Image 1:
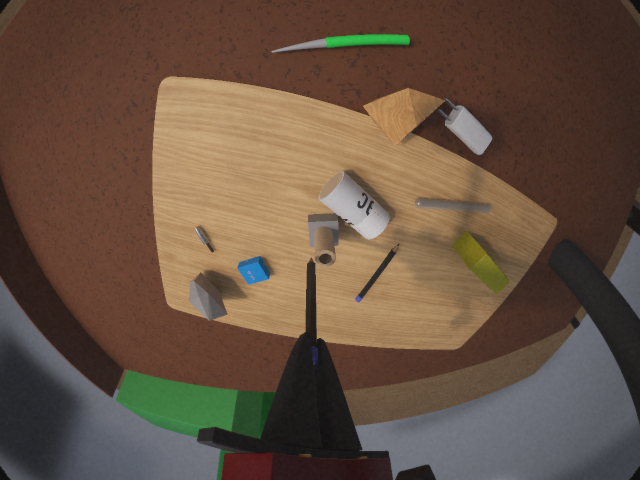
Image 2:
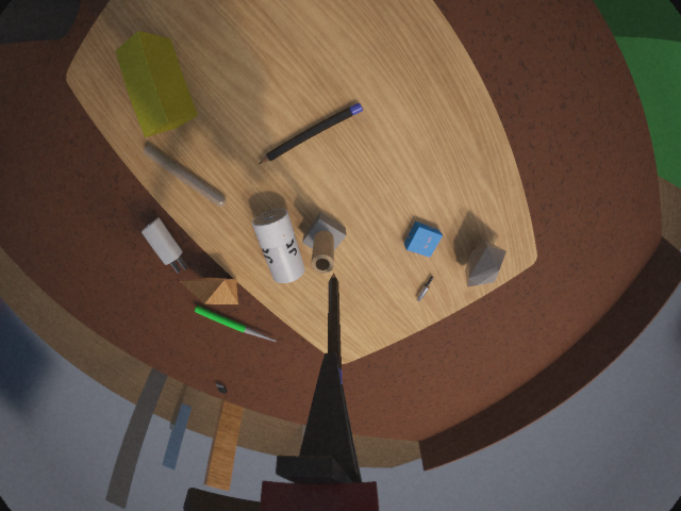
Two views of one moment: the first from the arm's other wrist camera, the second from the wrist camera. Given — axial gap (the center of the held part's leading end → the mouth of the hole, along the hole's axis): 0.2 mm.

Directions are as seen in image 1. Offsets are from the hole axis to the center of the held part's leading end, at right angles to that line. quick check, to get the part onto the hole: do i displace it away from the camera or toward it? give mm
away from the camera, 1.8 mm
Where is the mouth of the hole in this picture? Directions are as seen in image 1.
(325, 258)
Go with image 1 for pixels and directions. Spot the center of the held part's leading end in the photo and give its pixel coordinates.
(311, 257)
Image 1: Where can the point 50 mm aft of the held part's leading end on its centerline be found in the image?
(311, 302)
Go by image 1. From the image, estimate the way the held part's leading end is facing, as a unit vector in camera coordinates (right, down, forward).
[-0.02, -0.54, 0.84]
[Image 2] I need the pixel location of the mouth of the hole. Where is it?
(322, 264)
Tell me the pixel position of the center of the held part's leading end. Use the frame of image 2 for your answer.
(333, 273)
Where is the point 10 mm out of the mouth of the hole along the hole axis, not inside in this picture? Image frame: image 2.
(322, 272)
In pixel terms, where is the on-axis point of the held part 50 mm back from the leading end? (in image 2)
(334, 320)
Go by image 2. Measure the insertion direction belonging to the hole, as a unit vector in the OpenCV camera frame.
[-0.02, -0.54, 0.84]
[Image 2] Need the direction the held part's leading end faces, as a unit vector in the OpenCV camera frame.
[-0.02, -0.54, 0.84]
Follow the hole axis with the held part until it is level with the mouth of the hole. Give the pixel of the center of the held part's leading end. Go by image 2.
(333, 273)
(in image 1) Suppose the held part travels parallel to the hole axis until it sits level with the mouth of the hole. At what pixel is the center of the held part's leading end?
(311, 257)
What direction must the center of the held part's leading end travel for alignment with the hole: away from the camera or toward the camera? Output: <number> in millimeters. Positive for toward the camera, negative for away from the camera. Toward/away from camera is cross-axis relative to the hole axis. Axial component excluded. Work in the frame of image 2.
8.0
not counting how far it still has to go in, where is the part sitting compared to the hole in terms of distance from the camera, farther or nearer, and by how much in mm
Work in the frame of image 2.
farther, 8.0 mm
